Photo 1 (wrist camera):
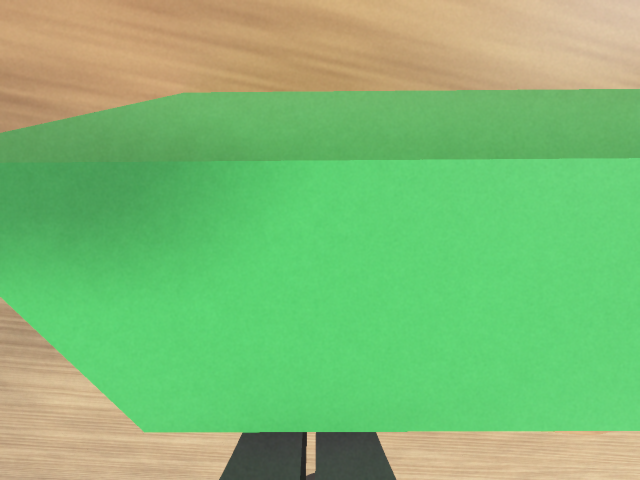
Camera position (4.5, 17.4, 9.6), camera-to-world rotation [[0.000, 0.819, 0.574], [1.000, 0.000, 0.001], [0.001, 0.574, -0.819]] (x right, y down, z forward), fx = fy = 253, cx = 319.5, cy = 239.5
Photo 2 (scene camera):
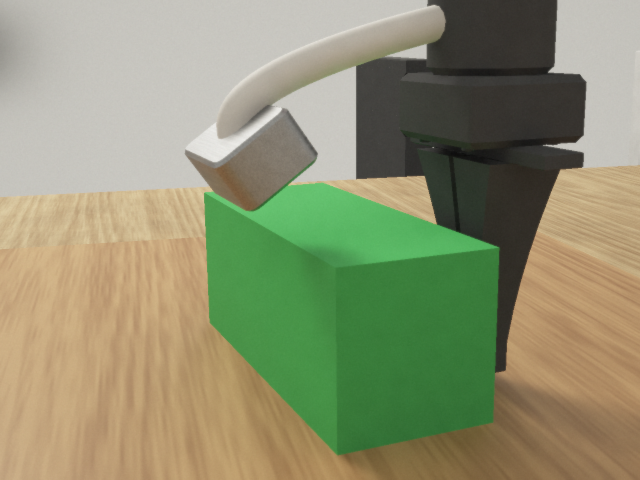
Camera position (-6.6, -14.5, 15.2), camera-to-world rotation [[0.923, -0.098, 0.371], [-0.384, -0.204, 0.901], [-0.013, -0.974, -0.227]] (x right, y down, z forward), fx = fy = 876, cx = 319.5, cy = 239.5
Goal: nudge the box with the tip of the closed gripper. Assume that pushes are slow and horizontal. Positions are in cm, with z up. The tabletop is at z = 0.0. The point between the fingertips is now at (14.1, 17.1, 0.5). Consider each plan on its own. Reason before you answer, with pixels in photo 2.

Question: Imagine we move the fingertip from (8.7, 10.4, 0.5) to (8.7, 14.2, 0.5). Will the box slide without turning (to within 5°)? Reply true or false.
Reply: Center of mass: (328, 291)
Path: (452, 454) to (401, 414)
The line of the push goes through the center of mass.
That leaves almost no lever to turn it.
Answer: true

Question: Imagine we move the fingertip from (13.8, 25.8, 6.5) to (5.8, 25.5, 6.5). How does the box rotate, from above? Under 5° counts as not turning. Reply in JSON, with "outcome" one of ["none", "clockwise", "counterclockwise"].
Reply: Center of mass: (328, 291)
Path: (385, 206) to (242, 220)
Looking along the push, its line passes 4.1 cm right of the center of mass.
Pushing on the right turns it counterclockwise.
Answer: {"outcome": "counterclockwise"}

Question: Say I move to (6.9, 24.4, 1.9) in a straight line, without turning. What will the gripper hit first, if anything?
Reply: Path of the gripper's tip: (480, 367) to (272, 313)
Height above the table: 0.5 cm to 1.9 cm
After 1.0 cm, a finger hits the box at (436, 224).
Answer: The box

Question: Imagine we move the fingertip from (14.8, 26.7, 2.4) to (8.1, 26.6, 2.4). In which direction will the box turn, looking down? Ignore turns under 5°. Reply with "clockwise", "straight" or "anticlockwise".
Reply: Center of mass: (328, 291)
Path: (396, 274) to (280, 289)
Looking along the push, its line passes 5.1 cm right of the center of mass.
Pushing on the right turns it counterclockwise.
Answer: anticlockwise

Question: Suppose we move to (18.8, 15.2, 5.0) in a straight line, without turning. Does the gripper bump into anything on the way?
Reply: Path of the gripper's tip: (480, 367) to (596, 269)
Height above the table: 0.5 cm to 5.0 cm
Nothing is in the way.
Answer: No

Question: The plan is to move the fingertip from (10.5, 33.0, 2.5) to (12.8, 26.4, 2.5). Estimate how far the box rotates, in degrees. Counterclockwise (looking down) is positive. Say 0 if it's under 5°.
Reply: Center of mass: (328, 291)
Path: (281, 255) to (364, 278)
Looking along the push, its line passes 5.5 cm left of the center of mass.
Pushing on the left turns it clockwise.
Answer: -15
